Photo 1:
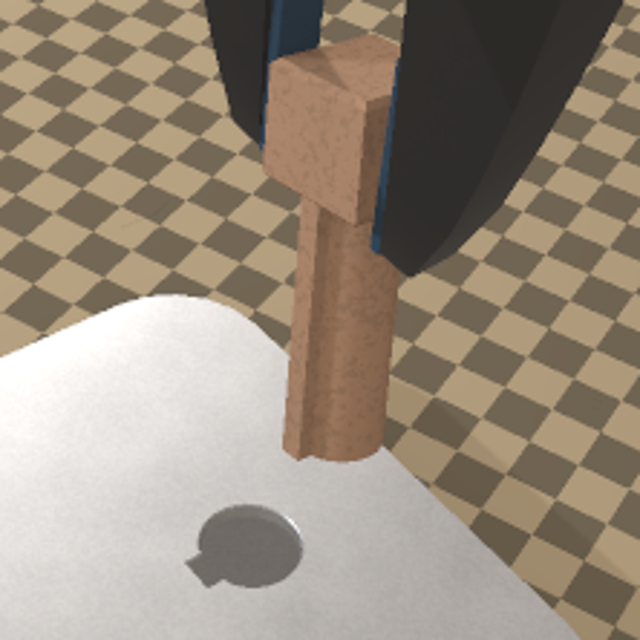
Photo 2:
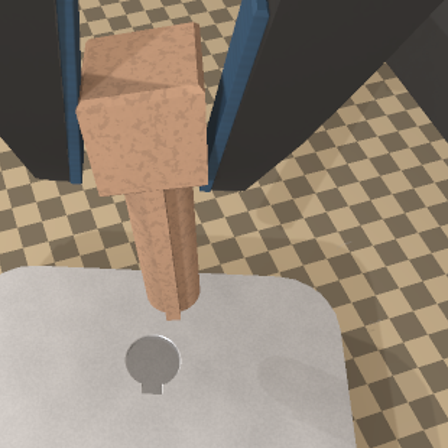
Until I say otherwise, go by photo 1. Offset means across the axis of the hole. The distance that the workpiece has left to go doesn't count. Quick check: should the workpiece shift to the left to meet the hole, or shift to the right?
It should shift to the left.
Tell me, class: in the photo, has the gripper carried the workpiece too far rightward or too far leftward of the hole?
It has carried it too far rightward.
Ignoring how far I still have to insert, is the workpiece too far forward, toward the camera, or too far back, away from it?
It's too far back.
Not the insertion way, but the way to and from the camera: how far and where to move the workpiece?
5.2 mm closer to the camera
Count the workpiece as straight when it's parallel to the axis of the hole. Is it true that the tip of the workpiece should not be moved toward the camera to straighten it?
Yes
